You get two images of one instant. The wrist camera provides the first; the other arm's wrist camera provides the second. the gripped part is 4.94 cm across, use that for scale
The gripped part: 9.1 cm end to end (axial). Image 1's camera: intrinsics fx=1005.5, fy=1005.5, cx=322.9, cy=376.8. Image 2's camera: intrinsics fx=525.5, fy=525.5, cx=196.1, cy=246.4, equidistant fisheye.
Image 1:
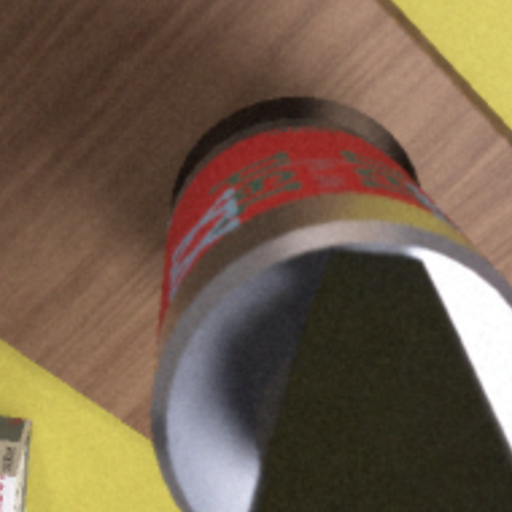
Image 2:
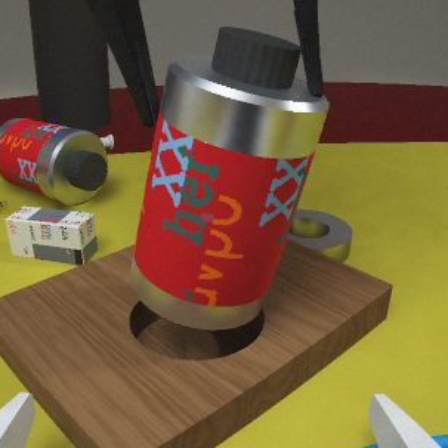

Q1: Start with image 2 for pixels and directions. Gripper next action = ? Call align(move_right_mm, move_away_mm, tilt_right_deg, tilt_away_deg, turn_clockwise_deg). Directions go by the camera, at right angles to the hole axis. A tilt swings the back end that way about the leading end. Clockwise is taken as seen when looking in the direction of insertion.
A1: align(-0.2, -0.7, -13, 4, 0)
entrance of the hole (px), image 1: [297, 218]
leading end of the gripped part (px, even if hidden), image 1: [296, 247]
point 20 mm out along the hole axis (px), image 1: [301, 268]
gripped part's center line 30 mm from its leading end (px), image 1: [312, 296]
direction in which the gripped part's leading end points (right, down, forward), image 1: [-0.12, -0.39, 0.91]
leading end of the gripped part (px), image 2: [196, 288]
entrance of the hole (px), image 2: [196, 316]
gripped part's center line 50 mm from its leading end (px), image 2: [228, 163]
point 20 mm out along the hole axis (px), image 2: [195, 270]
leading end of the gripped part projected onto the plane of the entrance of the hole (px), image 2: [197, 315]
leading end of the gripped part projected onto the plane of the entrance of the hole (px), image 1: [294, 218]
